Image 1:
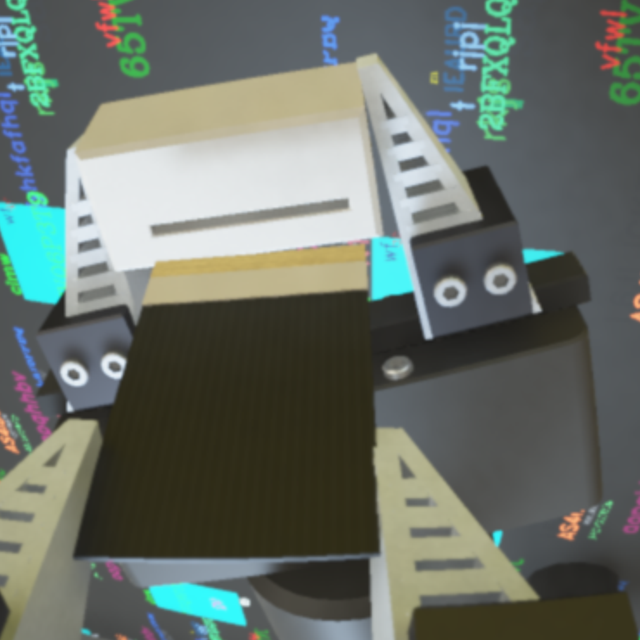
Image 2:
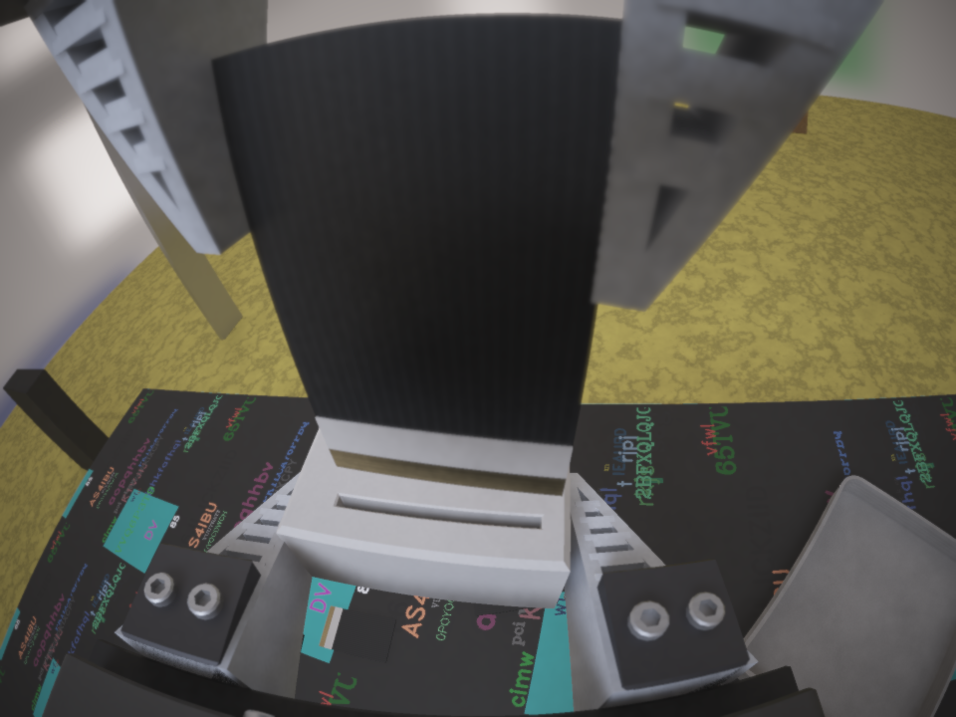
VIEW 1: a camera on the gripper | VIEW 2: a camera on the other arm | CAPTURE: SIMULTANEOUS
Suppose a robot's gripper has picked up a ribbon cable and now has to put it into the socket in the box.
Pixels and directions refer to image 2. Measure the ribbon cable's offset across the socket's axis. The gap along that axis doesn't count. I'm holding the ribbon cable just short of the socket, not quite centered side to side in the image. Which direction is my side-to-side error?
Rightward.
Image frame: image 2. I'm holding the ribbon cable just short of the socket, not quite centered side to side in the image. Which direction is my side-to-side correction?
Leftward.
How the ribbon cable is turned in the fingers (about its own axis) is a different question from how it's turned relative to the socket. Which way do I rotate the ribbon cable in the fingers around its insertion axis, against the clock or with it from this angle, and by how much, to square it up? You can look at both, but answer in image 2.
With the clock, 7°
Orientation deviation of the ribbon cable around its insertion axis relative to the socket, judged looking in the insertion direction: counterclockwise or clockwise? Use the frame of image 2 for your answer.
clockwise
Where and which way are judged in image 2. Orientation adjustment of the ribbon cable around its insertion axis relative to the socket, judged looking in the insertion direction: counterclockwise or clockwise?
counterclockwise
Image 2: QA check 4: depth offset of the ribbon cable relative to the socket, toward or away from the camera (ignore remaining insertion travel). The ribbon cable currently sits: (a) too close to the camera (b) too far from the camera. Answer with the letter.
a
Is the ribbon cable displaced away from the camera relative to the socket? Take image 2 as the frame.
No
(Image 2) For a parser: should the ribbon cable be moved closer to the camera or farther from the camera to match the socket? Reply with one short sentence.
It should be moved farther from the camera.
